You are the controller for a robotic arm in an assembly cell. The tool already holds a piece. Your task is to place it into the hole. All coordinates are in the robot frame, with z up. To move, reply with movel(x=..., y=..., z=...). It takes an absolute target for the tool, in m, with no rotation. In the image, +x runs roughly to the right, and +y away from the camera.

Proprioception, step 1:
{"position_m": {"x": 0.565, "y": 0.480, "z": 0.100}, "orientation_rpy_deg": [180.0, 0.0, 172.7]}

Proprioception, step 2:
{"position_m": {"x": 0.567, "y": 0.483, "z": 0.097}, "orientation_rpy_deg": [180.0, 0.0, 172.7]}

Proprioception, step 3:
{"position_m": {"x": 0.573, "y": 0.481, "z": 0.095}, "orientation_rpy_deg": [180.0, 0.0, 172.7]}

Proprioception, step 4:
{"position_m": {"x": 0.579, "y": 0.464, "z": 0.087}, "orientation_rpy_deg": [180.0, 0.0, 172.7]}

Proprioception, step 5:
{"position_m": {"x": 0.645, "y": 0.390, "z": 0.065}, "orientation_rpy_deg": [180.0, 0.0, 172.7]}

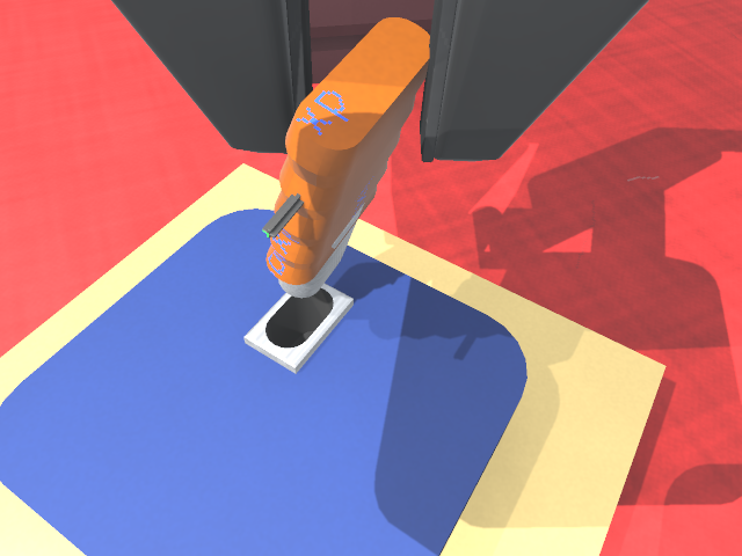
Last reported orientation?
[180.0, 0.0, 172.7]

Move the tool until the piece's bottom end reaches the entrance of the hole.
movel(x=0.643, y=0.386, z=0.057)

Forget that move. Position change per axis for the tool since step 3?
{"x": 0.072, "y": -0.091, "z": -0.030}

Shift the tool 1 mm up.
movel(x=0.645, y=0.390, z=0.066)
